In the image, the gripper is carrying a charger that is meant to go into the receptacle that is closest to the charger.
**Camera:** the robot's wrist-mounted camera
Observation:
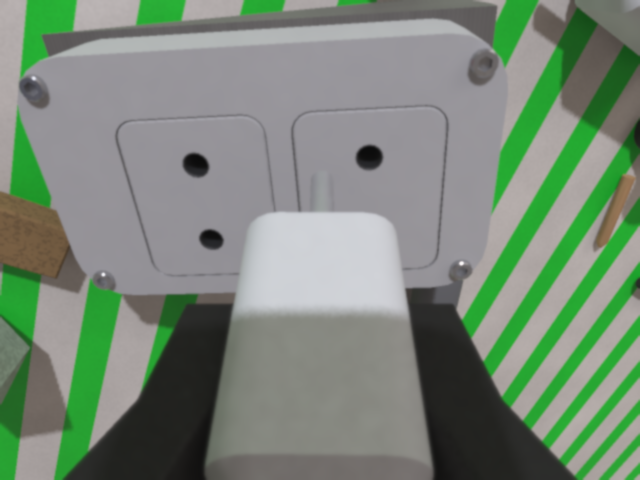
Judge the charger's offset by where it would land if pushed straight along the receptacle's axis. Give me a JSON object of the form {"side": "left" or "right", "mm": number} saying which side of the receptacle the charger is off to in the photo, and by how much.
{"side": "left", "mm": 10}
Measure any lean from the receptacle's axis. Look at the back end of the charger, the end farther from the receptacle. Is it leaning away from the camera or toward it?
Away
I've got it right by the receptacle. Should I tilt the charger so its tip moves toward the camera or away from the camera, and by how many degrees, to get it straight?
Tip away from the camera, 12°
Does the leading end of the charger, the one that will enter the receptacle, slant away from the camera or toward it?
toward
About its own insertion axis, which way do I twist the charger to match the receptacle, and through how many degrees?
Counterclockwise, through 4 degrees.
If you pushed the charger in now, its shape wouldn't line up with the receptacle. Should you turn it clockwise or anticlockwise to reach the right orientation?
Turn it anticlockwise.
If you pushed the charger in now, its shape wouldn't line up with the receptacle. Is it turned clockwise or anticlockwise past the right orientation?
It's turned clockwise past it.
